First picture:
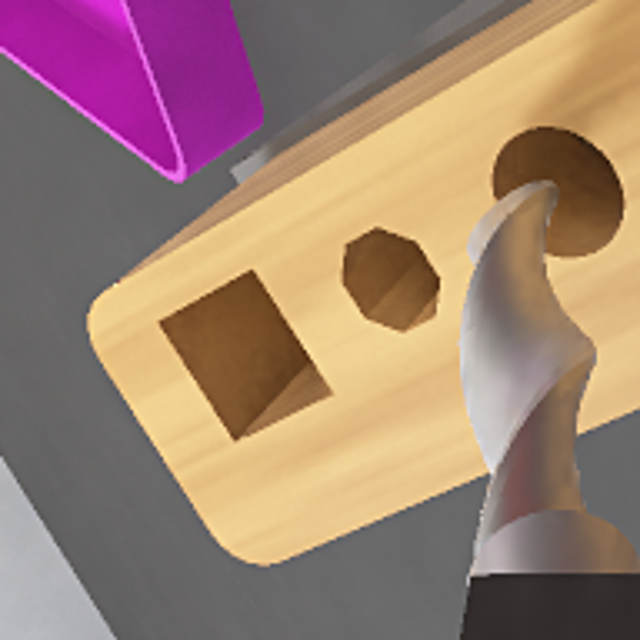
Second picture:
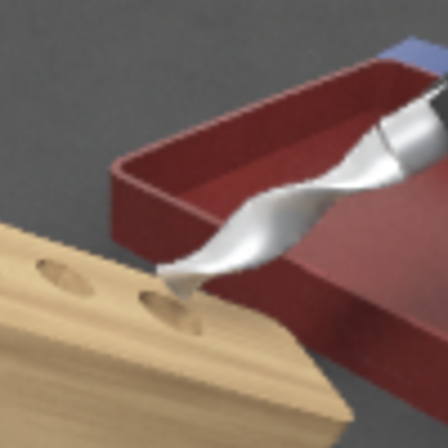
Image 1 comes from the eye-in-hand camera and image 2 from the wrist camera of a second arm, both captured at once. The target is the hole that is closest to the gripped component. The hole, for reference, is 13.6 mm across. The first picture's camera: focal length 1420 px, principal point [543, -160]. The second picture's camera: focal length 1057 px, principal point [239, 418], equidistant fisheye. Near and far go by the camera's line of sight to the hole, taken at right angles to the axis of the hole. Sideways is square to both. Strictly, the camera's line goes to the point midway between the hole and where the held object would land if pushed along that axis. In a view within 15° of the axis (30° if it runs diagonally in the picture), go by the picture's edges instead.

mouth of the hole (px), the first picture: [557, 193]
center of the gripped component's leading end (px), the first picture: [512, 220]
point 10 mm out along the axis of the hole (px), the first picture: [517, 242]
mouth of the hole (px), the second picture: [171, 312]
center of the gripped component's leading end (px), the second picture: [172, 284]
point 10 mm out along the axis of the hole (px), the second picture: [199, 267]
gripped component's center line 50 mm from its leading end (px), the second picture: [417, 137]
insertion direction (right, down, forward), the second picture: [-0.52, 0.77, 0.38]
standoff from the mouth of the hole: 5.0 mm
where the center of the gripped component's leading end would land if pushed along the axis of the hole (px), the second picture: [158, 306]
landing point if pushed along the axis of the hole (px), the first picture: [532, 197]

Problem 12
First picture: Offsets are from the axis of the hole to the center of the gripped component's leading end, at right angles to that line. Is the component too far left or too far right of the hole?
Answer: left

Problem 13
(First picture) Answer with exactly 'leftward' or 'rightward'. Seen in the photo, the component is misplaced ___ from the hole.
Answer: leftward

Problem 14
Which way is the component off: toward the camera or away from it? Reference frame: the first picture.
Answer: Away from the camera, 2.2 mm.

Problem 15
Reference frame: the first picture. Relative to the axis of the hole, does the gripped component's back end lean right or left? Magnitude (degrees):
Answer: right, 21 deg

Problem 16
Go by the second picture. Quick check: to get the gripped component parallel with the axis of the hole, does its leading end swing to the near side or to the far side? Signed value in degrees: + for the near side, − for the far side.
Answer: 0

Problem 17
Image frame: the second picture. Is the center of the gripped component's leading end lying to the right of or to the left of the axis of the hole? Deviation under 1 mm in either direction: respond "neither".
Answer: left

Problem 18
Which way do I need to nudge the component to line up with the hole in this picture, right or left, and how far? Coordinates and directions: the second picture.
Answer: Right, 2.6 mm

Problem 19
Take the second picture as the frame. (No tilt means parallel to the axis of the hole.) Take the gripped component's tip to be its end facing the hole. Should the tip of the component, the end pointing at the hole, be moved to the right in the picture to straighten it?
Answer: Yes

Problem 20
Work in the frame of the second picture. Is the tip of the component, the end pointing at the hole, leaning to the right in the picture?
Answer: No
